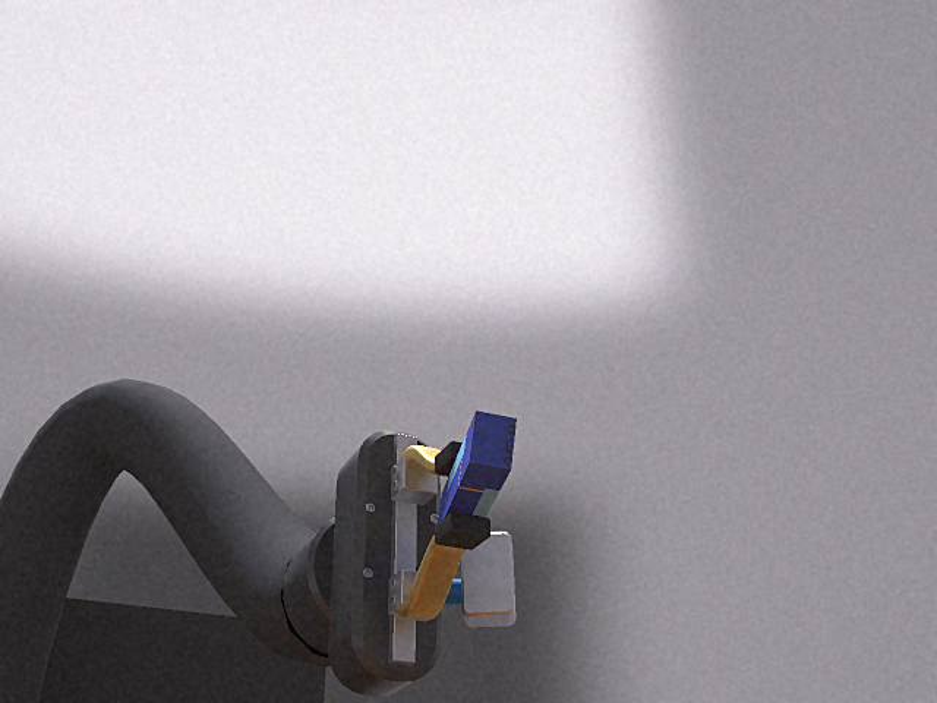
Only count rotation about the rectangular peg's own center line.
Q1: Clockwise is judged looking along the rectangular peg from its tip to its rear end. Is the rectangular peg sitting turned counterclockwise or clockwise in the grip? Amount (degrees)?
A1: Clockwise, 7.7°
